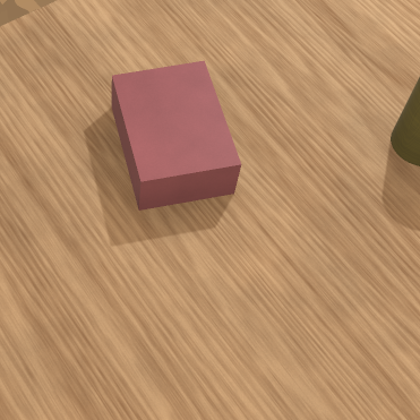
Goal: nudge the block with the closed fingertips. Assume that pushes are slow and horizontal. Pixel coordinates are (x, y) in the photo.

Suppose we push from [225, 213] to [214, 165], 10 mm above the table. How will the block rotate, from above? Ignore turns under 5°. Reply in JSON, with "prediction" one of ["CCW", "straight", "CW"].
{"prediction": "CCW"}
